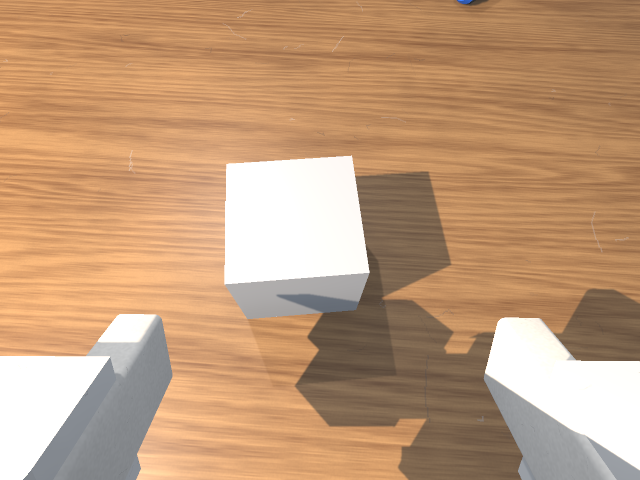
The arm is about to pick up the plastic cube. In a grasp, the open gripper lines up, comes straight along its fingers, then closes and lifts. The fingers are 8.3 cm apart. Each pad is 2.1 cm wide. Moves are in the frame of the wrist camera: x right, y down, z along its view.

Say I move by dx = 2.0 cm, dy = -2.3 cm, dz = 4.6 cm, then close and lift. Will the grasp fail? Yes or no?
Yes
